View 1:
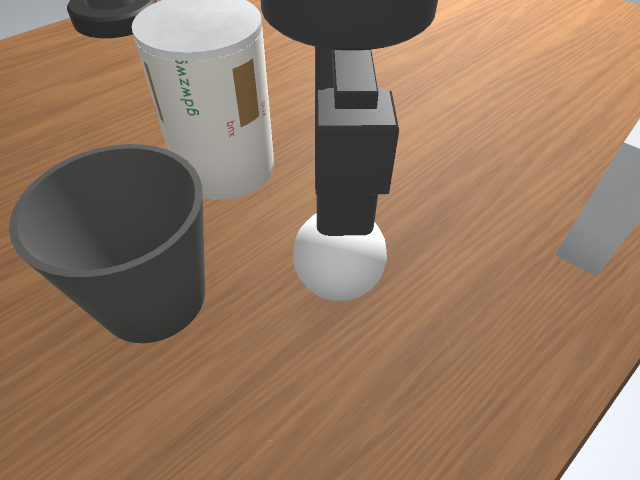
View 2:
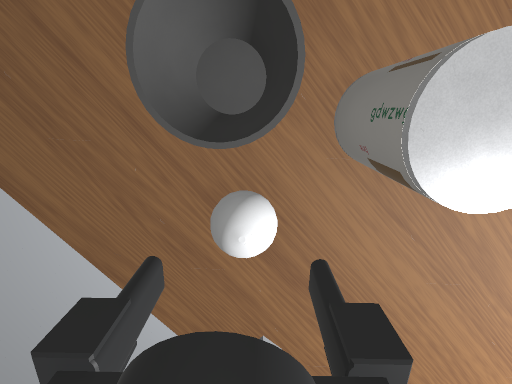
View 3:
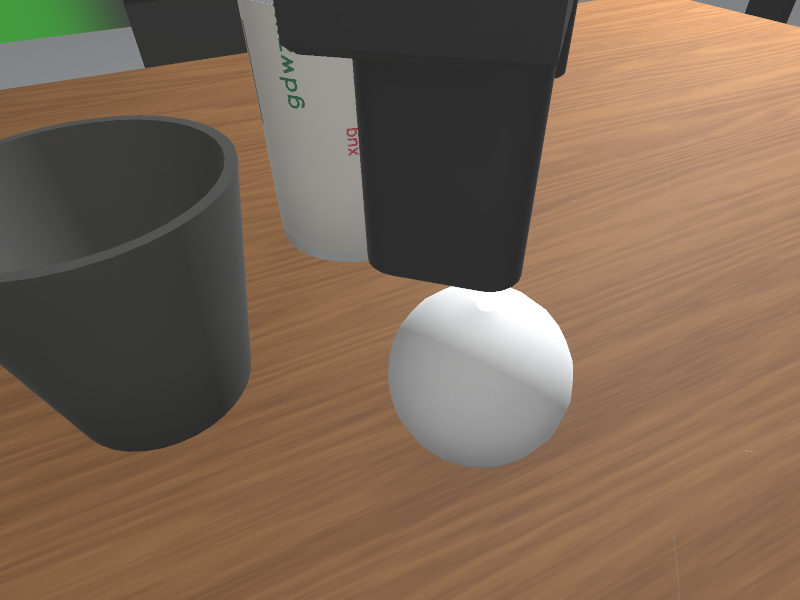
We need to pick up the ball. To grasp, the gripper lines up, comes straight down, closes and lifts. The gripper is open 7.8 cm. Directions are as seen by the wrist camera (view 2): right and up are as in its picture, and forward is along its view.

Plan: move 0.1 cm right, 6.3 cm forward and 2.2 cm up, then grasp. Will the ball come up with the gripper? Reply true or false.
true
